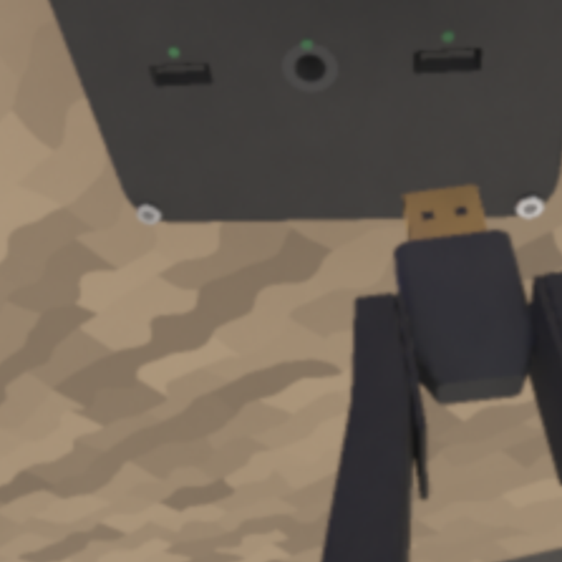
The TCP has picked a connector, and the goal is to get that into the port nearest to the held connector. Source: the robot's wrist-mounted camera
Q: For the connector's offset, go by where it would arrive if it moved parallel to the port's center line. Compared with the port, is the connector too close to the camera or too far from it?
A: Too far
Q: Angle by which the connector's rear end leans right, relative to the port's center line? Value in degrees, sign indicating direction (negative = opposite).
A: 9.1
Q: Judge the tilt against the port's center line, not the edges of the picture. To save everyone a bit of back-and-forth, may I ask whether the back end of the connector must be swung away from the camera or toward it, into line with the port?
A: Toward
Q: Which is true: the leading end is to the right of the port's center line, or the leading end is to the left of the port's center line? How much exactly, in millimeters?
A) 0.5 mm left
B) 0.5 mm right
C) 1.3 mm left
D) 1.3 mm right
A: C
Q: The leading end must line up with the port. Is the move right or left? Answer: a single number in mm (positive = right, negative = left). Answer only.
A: 1.3
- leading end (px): (438, 198)
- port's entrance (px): (447, 61)
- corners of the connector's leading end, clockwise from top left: (402, 193), (476, 183), (474, 202), (402, 212)
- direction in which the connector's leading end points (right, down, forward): [-0.04, -0.83, 0.56]
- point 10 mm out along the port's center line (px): (447, 94)
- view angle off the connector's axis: 46.3 degrees
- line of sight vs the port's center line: 34.5 degrees
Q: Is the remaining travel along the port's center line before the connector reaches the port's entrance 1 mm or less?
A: no
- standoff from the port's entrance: 33.3 mm
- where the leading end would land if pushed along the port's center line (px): (440, 75)
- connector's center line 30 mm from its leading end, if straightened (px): (437, 342)
